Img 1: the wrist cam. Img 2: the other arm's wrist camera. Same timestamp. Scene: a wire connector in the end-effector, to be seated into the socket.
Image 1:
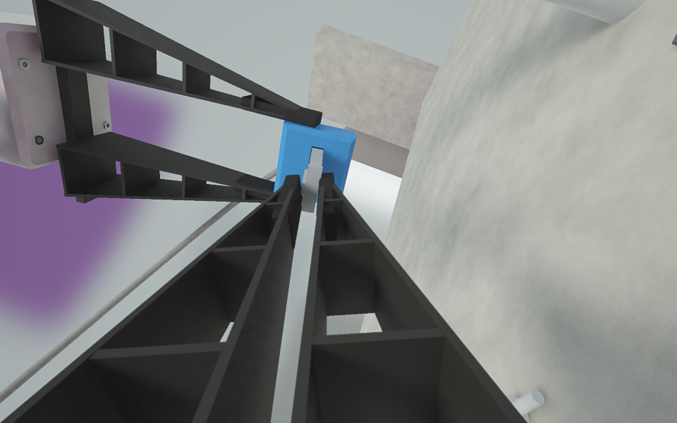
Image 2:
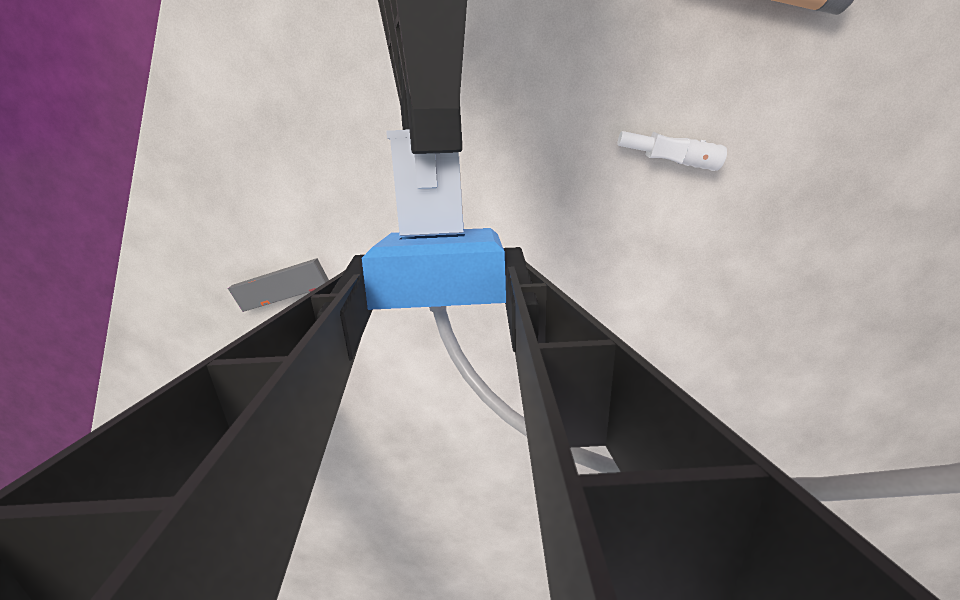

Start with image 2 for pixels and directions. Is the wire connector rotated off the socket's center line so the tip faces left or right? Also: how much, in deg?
0°

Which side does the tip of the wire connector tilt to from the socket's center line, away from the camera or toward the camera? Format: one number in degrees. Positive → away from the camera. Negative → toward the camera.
0

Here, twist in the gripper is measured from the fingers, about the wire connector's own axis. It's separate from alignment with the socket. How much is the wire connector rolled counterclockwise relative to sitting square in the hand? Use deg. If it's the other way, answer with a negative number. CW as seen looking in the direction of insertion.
-15
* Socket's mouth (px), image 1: (314, 166)
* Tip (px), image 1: (314, 166)
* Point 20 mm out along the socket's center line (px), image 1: (312, 181)
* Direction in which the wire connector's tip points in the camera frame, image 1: [-0.03, -0.45, 0.89]
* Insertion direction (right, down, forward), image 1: [-0.03, -0.45, 0.89]
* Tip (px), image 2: (432, 233)
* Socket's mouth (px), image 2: (432, 236)
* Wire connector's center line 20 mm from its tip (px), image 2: (426, 161)
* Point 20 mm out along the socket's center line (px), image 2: (427, 164)
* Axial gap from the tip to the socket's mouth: 1 mm
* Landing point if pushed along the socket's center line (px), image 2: (432, 236)
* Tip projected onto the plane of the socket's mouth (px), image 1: (314, 166)
